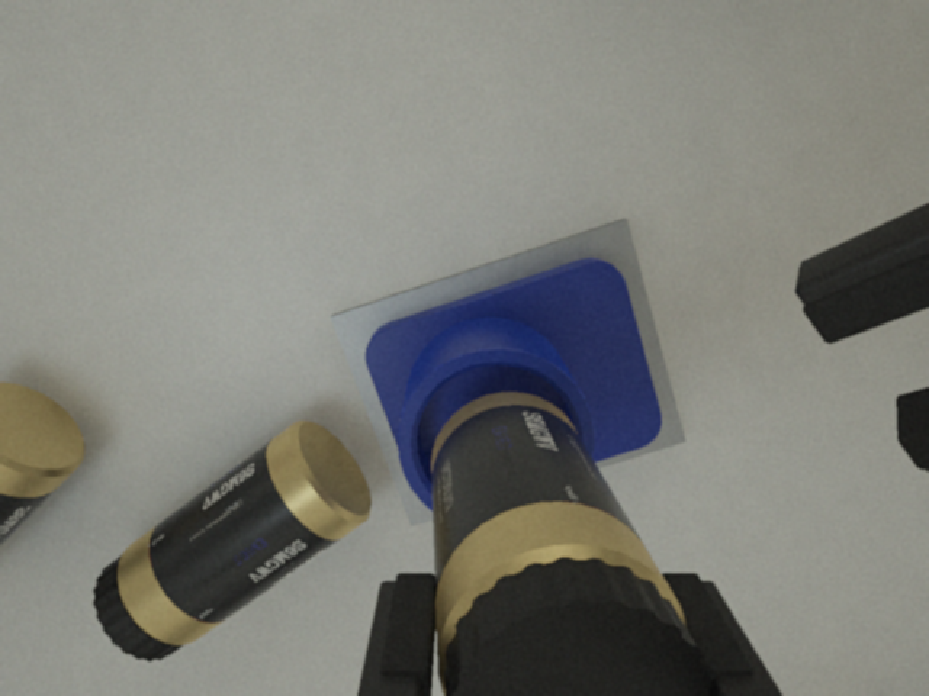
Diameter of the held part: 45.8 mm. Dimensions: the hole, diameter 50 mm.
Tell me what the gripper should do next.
Swing the held part's back end 2° left, pivoting on its leading end. Shift the held part 2.0 mm left and 3.5 mm toward the camera. Then push it straight in.
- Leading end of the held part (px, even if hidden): [506, 461]
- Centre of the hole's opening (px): [496, 444]
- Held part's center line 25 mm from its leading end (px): [517, 500]
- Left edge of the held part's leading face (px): [439, 474]
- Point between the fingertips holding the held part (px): [546, 598]
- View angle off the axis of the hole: 23°
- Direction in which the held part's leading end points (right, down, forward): [-0.06, -0.25, 0.97]
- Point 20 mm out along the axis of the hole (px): [501, 471]
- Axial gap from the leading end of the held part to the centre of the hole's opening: 6.5 mm
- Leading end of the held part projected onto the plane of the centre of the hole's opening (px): [504, 453]
